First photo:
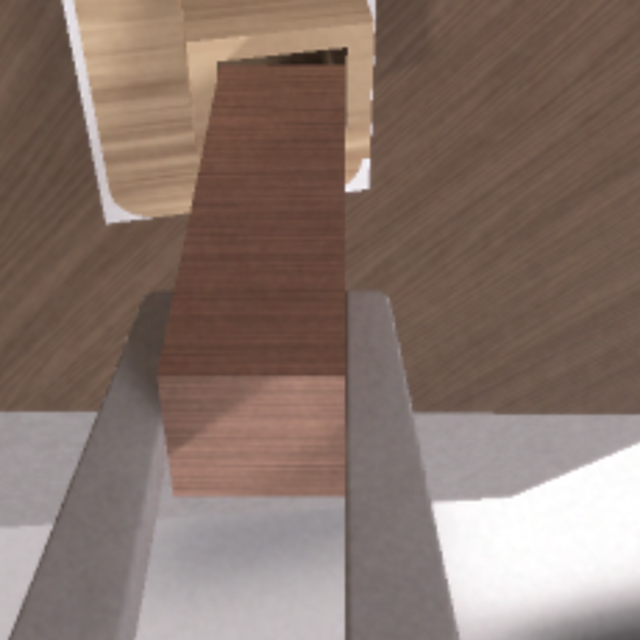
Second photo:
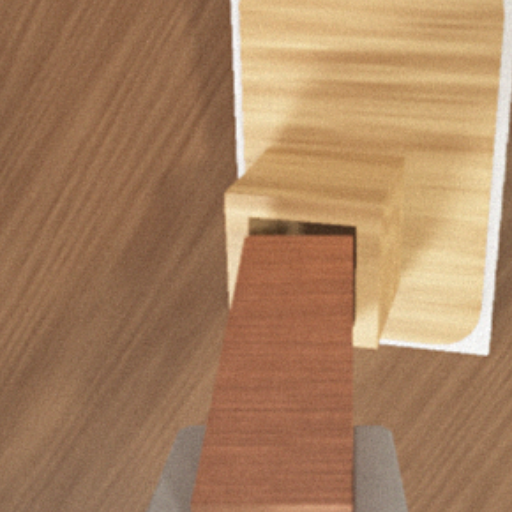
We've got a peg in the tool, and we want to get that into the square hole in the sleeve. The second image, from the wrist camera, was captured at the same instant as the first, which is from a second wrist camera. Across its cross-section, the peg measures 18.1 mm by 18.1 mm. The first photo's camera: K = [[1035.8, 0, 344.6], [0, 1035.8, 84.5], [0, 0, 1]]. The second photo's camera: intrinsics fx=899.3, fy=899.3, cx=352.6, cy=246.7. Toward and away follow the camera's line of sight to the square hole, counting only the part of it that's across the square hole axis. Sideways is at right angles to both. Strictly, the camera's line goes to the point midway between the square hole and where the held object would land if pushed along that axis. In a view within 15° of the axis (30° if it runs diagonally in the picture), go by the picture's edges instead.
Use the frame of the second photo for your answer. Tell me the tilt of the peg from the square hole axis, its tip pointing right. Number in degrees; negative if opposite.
-14

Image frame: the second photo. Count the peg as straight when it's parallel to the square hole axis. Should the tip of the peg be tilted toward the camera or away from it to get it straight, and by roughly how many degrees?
Away from the camera, 2°

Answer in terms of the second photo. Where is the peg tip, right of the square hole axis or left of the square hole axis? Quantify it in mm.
Right, 0.4 mm

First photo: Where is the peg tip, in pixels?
[284, 118]

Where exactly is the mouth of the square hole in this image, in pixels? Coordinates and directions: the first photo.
[284, 104]

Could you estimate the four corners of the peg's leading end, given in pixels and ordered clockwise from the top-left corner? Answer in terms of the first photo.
[219, 66], [344, 66], [344, 167], [227, 167]

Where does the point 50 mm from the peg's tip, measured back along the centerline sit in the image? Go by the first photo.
[261, 371]

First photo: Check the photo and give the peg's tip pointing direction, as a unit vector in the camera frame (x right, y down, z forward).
[0.00, -0.52, 0.85]

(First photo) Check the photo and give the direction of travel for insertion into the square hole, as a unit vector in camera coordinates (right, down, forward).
[-0.19, -0.63, 0.75]

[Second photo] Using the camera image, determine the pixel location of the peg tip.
[300, 280]

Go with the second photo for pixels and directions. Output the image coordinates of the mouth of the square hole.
[302, 272]

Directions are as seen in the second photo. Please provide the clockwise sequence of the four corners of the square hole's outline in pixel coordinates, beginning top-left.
[247, 216], [356, 225], [355, 326], [251, 315]

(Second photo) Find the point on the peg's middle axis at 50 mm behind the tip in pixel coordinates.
[280, 501]

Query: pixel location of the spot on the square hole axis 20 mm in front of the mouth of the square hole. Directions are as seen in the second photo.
[270, 324]

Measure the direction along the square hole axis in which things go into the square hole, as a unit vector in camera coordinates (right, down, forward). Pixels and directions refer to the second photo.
[0.19, -0.39, 0.90]

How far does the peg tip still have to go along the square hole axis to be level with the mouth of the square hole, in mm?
3.2 mm

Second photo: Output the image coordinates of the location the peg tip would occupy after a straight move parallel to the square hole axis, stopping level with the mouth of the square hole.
[304, 272]

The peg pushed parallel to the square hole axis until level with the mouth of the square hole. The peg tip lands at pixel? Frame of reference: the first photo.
[281, 104]
